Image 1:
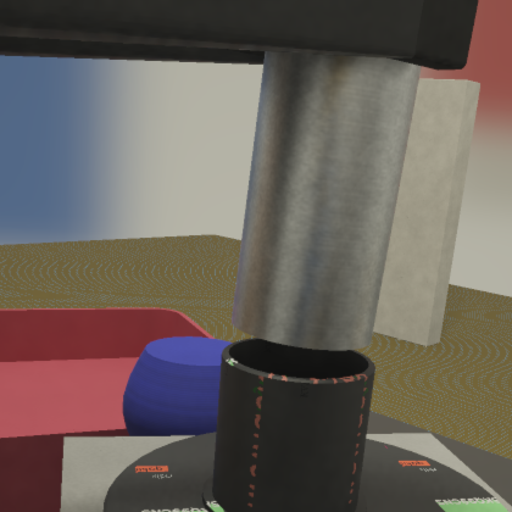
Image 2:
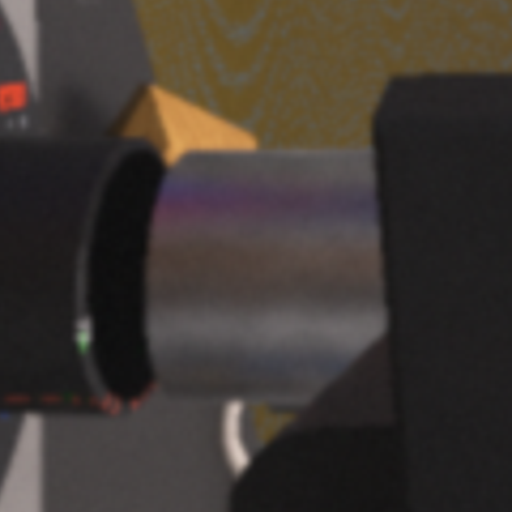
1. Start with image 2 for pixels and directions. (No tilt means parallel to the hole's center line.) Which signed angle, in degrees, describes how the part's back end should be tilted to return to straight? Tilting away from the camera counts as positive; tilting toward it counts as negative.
-3°

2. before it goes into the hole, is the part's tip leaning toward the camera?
yes

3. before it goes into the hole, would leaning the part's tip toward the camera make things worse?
yes
